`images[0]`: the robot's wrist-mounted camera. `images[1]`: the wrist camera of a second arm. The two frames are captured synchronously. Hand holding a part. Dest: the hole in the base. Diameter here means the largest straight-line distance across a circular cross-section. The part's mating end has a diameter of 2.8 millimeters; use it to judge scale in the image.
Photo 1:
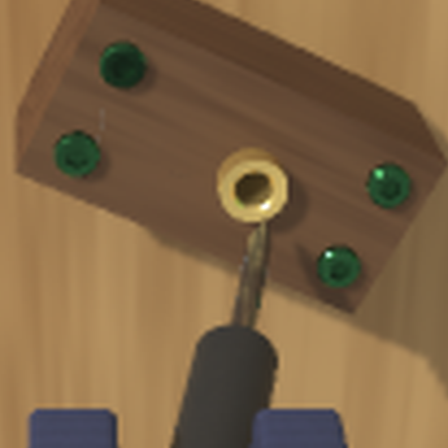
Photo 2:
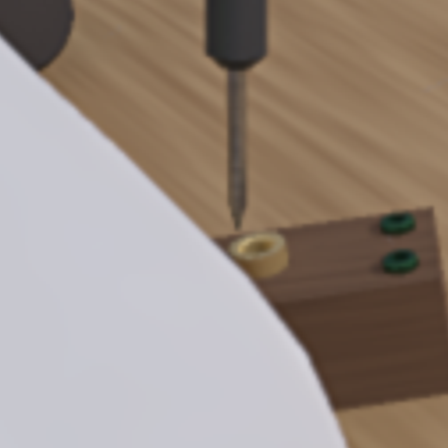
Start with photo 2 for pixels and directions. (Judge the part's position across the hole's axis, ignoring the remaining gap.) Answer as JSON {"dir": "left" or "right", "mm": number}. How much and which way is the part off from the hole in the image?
{"dir": "left", "mm": 2}
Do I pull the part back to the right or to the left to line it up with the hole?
right
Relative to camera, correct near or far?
Near
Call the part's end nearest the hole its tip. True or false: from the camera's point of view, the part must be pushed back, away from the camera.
False
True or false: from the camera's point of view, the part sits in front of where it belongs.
False
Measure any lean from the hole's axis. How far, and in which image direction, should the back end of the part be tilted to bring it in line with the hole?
11° to the left
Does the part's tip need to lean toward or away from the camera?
It needs to lean away from the camera.
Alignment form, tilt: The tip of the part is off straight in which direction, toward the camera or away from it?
The tip is off straight by 10° toward the camera.
